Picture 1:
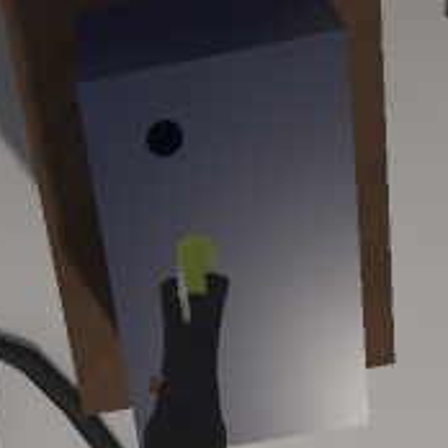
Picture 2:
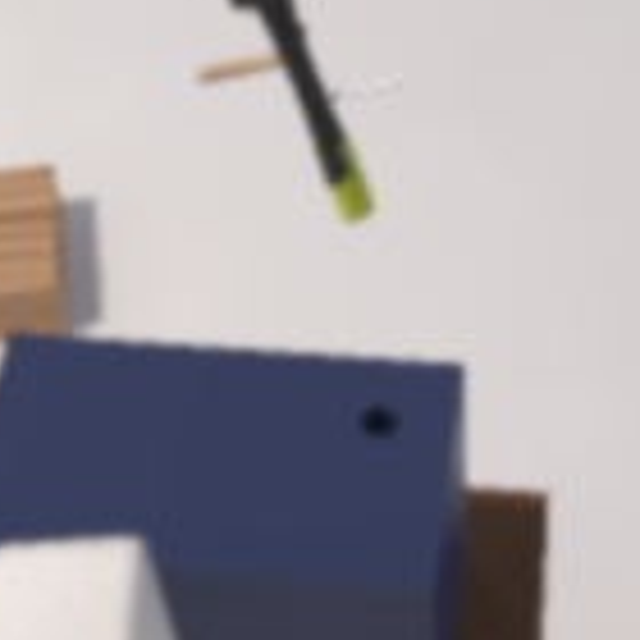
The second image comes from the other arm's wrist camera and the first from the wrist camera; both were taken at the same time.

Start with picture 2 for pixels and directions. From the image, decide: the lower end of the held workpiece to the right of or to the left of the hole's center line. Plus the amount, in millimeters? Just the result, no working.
left, 1.1 mm
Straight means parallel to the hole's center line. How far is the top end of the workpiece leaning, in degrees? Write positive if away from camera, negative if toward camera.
+12°
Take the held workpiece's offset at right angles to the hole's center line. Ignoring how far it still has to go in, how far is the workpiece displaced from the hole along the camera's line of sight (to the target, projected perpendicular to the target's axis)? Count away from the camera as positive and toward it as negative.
-1.1 mm
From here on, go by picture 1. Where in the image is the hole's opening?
(164,138)
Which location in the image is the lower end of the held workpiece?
(196,248)
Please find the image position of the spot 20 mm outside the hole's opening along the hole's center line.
(175,196)
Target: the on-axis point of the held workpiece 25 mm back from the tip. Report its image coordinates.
(185,429)
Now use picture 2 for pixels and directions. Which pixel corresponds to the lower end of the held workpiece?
(358,212)
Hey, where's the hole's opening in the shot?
(380,420)
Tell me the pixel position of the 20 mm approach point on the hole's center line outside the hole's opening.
(374,295)
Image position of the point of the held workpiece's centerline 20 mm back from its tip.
(289,39)
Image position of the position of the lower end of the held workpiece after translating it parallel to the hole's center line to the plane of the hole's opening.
(371,428)
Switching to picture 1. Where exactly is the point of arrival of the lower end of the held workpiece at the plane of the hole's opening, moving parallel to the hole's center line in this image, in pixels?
(175,144)
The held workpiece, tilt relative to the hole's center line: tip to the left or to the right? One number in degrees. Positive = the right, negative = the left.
10
